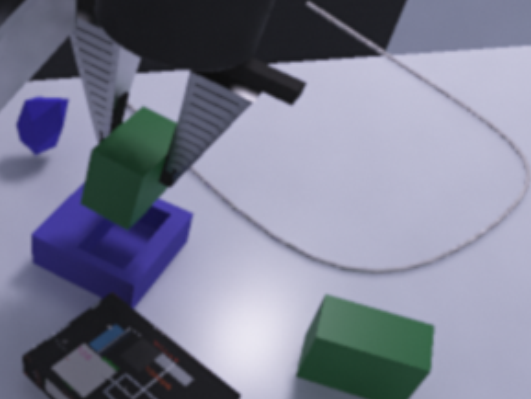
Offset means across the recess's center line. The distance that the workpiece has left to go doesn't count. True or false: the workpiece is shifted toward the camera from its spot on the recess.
False
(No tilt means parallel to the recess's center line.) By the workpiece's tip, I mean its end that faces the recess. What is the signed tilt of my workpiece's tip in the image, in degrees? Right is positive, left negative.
-7°
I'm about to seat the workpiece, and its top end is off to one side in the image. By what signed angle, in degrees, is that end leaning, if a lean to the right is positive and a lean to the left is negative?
7°
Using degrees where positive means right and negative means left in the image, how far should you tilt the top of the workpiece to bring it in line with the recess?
-7°
